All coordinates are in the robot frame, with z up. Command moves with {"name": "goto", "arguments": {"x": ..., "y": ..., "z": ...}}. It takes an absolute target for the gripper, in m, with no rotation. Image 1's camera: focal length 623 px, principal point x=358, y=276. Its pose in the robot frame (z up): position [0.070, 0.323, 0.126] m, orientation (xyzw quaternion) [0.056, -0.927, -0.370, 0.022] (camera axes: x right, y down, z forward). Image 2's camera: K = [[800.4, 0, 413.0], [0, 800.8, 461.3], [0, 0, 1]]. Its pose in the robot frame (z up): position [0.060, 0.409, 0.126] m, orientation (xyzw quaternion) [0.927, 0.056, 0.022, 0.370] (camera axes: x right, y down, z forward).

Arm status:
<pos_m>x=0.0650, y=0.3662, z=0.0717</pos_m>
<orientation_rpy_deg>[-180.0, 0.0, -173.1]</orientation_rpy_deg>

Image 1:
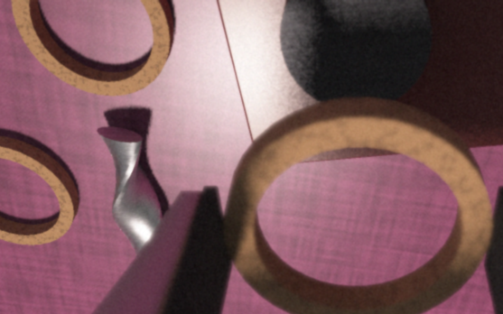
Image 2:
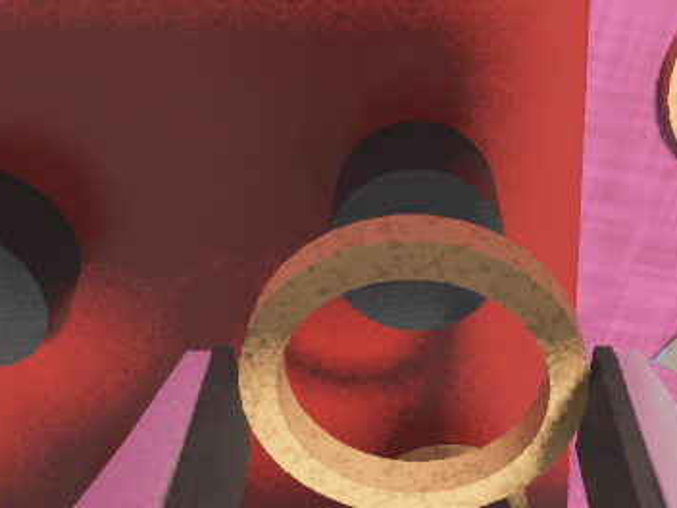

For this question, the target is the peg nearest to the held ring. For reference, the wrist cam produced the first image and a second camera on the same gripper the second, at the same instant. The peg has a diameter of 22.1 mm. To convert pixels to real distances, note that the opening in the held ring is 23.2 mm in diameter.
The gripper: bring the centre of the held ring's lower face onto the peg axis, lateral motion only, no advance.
{"name": "goto", "arguments": {"x": 0.0661, "y": 0.3595, "z": 0.0717}}
